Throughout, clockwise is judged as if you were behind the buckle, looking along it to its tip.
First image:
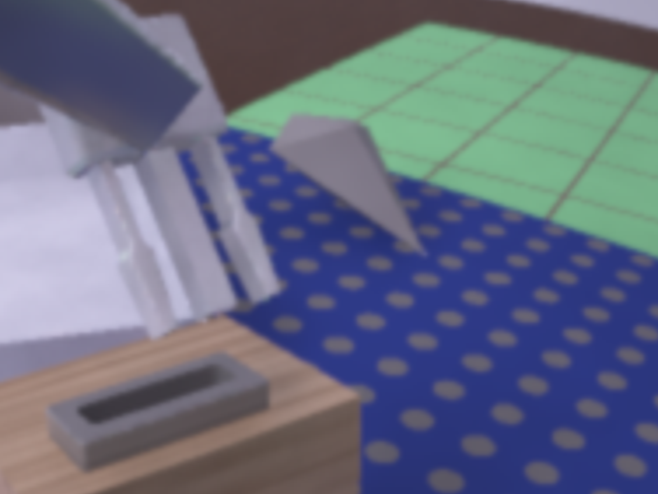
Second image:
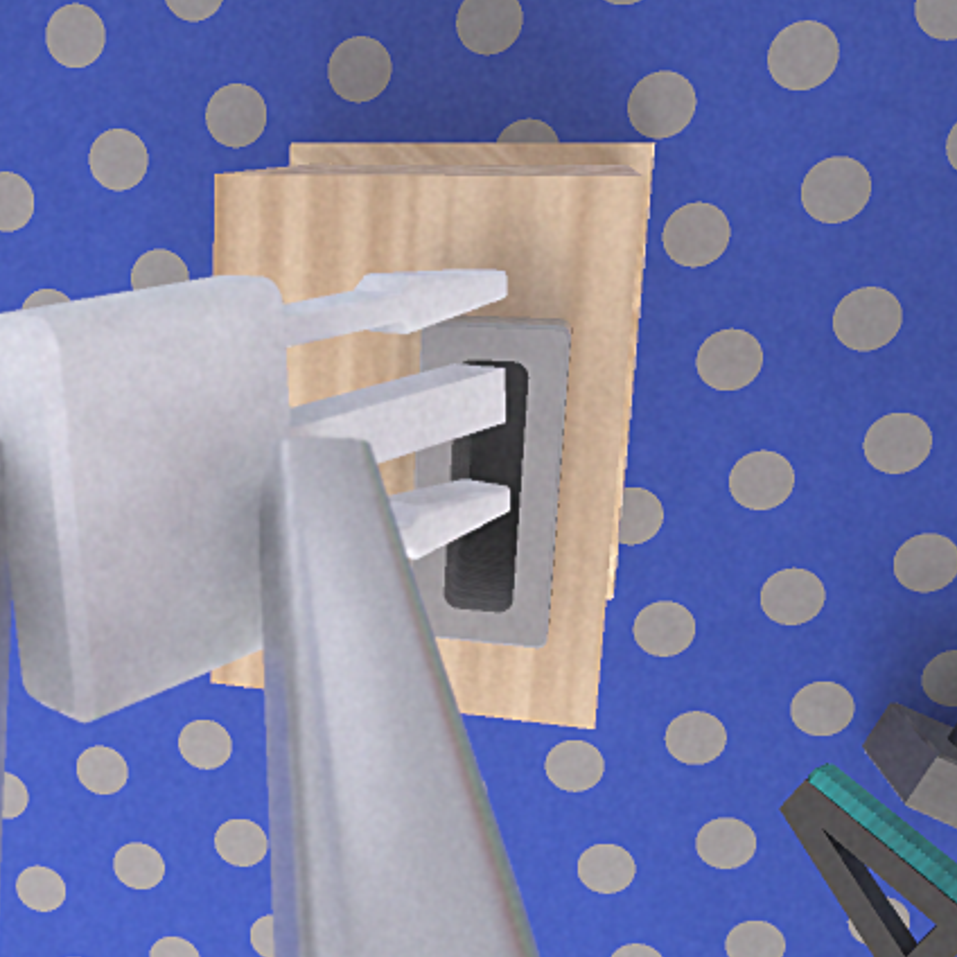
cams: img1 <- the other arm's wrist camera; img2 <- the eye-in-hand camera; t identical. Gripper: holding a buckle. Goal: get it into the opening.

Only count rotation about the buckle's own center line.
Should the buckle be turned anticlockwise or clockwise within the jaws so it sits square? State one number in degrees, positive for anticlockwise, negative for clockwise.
-8.3
